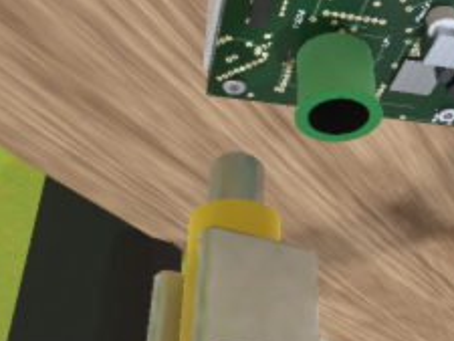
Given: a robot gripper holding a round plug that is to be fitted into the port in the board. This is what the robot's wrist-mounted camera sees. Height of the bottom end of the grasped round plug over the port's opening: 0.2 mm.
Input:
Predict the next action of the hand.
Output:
Move the round plug 20.7 mm to the right and 15.4 mm toward the viewer. Then slide it straight in.

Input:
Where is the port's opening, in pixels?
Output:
(338, 117)

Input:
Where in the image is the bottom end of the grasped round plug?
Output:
(237, 162)

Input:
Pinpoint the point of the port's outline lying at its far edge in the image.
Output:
(336, 134)

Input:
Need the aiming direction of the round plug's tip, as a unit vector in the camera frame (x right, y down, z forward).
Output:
[-0.01, -0.81, 0.58]

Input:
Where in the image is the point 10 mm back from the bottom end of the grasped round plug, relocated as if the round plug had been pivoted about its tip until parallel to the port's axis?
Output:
(235, 203)

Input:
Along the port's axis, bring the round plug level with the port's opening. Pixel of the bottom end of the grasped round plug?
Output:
(237, 161)

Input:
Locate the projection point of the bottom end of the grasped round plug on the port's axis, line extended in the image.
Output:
(338, 117)
